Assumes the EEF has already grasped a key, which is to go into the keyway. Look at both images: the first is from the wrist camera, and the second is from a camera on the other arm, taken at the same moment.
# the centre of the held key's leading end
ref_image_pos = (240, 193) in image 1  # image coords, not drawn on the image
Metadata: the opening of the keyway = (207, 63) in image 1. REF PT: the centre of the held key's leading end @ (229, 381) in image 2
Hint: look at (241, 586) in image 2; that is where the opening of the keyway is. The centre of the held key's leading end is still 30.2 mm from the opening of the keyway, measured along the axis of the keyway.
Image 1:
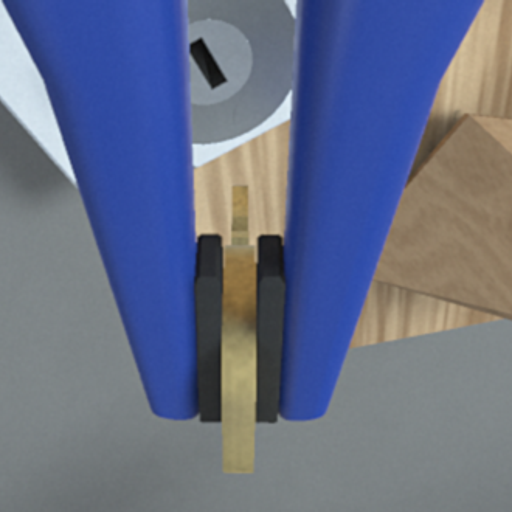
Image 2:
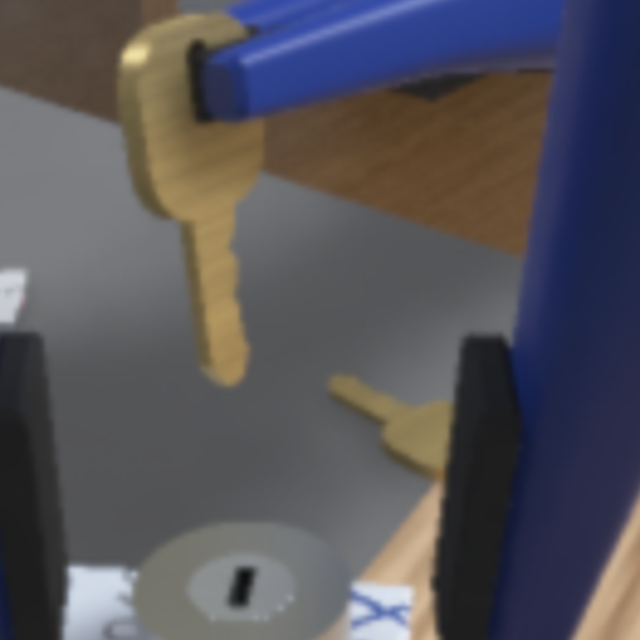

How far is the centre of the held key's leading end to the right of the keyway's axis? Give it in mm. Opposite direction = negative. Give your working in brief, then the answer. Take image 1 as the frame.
Tip at (240, 193), keyway at (207, 63)
Gap along the axis ≈ 30.2 mm
Pushed straight in, it lands at (207, 62)
Its miss has a component of 0.3 px to the right
Scale that way ≈ 6.82 px/mm
Offset = 0.3 / 6.82 = 0.0 mm
=> 0.0
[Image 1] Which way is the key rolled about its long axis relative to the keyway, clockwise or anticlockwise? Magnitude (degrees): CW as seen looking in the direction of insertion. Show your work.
Across its tip, its midline runs from (232, 193) to (248, 193)
Matched to the keyway, that would run from (233, 196) to (247, 190)
So it's rolled about 27° clockwise
=> clockwise, 27 degrees
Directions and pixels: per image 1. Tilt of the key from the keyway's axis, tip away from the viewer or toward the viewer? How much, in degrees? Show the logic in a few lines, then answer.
If it were straight, the key would be seen about 40° from end-on
It's seen about 33° from end-on
Its tail end leans 40 - 33 = 7° toward the viewer, so its tip points away from the viewer
=> away, 7 degrees
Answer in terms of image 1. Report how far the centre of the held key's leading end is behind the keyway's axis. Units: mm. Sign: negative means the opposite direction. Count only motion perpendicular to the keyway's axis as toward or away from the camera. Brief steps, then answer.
Image 1: tip at (240, 193), keyway at (207, 63)
Image 2: tip at (229, 381), keyway at (241, 586)
Let g be the gap along the axis, d the offset away from image 1's camera, and s the offset to the right in image 1
s ≈ 0.0 mm
In image 1 it looks 15.7 mm out along the axis: 0.52 g + 0.85 d = 15.7
In image 2 it looks 23.7 mm out along the axis: 0.78 g - 0.56 d - 0.28 s = 23.7
Solving: g = 30.3 mm, d = -0.1 mm
=> -0.1
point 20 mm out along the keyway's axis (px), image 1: (227, 145)
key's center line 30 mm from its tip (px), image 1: (239, 361)
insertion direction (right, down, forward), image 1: [-0.15, -0.77, 0.62]
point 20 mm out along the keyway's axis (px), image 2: (233, 455)
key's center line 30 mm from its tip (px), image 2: (194, 114)
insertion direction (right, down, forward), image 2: [0.06, 0.78, 0.62]
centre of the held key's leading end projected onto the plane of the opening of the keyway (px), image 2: (242, 586)
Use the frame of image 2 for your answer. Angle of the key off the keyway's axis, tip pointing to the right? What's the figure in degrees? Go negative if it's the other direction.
4
